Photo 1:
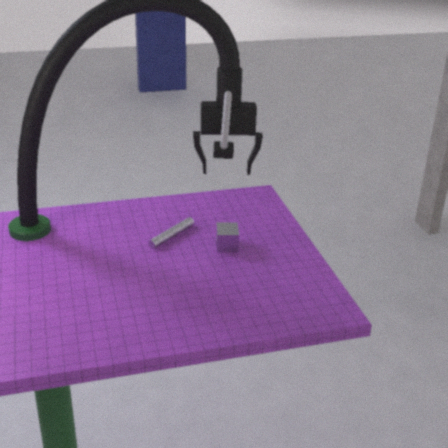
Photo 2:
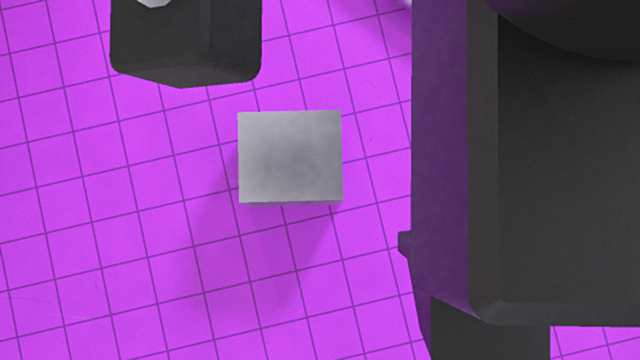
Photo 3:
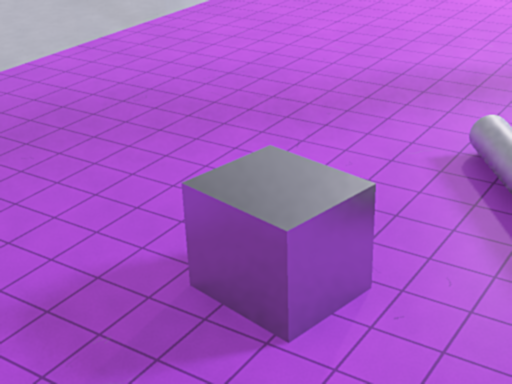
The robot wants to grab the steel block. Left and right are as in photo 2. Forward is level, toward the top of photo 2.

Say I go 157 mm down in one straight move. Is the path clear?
No
